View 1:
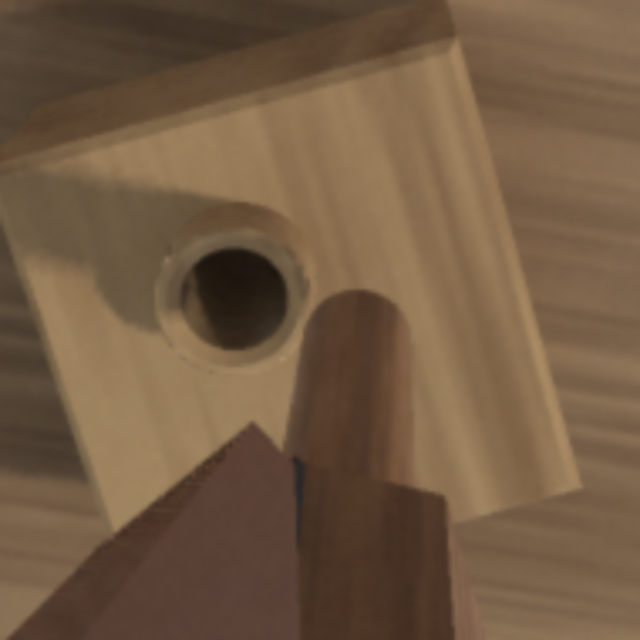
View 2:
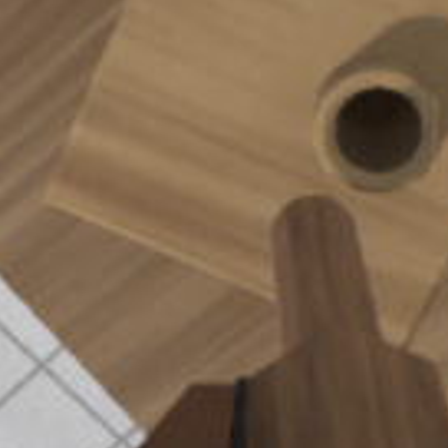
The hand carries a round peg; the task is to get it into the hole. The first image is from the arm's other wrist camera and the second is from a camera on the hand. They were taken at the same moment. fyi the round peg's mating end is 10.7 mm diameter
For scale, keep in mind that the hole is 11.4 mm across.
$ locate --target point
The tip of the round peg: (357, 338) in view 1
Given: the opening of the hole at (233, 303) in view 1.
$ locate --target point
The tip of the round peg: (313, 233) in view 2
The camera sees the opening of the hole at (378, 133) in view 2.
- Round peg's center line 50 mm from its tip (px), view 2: (343, 422)
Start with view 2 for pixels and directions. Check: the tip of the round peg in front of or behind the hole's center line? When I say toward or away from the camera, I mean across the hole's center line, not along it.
Behind
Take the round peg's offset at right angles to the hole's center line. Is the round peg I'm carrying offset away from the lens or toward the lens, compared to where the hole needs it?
It's offset away from the lens.
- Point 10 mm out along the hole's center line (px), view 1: (224, 340)
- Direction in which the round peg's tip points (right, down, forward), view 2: [-0.04, -0.34, 0.94]
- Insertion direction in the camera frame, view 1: [-0.04, -0.17, 0.98]
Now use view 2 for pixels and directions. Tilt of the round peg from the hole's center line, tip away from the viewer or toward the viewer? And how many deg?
Toward, 1.0 degrees
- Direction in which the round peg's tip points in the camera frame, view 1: [-0.03, -0.13, 0.99]
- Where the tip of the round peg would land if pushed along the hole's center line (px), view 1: (358, 302)
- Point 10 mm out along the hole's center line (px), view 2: (383, 155)
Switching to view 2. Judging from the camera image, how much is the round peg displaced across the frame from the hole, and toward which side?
9.6 mm toward the left
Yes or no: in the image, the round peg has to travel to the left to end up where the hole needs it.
No
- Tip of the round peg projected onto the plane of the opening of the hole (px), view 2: (312, 207)
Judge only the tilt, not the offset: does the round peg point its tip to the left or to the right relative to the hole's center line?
Left
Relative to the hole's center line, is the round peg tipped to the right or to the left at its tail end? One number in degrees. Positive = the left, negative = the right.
-2.3
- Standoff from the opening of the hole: 9.7 mm
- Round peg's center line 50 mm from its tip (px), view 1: (337, 599)
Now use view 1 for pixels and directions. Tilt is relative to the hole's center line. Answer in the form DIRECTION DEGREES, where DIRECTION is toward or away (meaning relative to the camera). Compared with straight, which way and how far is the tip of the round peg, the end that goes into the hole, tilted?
away 2.1
